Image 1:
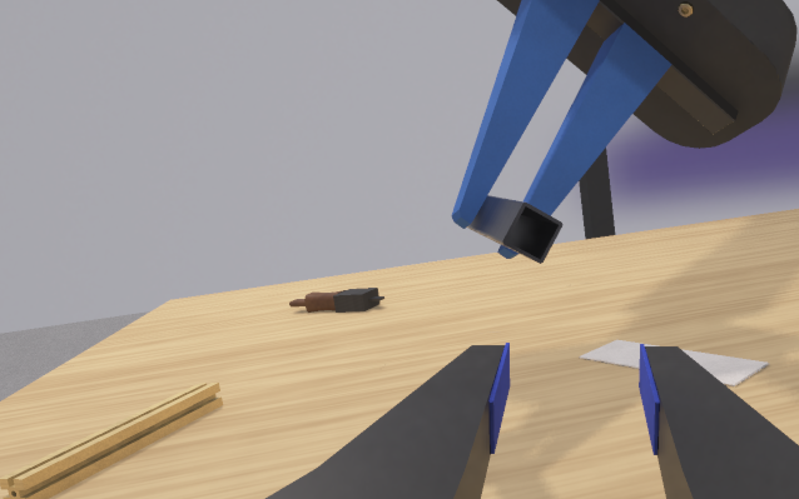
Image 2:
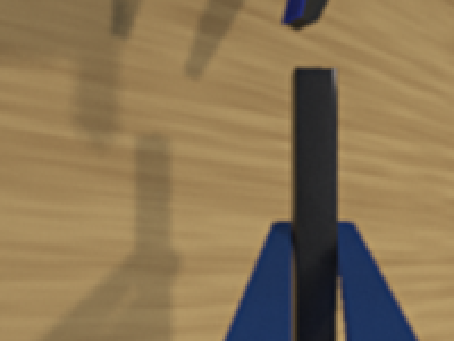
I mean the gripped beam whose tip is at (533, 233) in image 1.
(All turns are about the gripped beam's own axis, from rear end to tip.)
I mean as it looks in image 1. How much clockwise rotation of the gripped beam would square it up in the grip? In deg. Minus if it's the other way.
+7

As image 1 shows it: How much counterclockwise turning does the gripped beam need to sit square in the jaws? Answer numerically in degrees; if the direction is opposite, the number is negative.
-7
